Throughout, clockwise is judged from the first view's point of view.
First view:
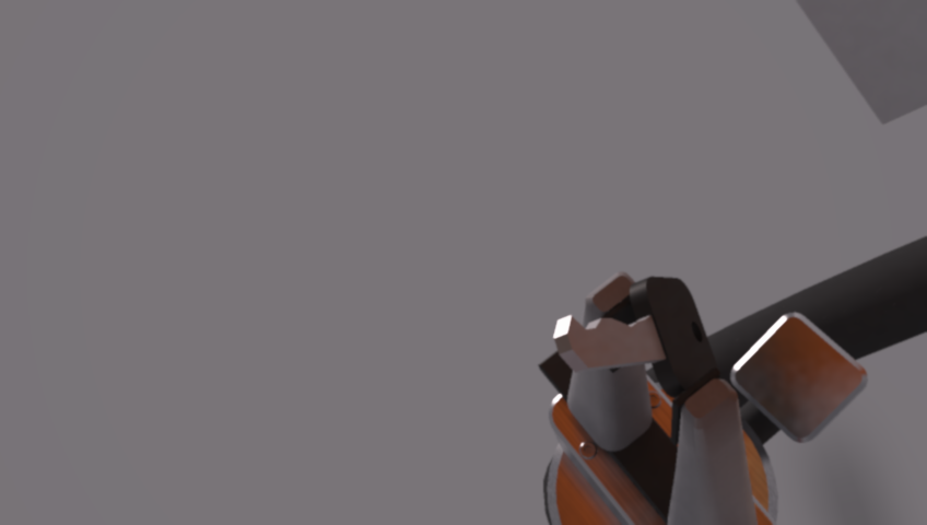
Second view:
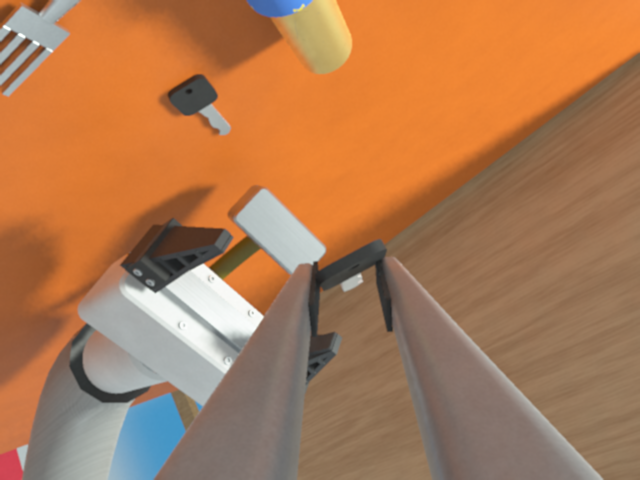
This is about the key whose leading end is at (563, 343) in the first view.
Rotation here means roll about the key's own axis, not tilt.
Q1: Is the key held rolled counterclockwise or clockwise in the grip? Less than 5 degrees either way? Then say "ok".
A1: Clockwise
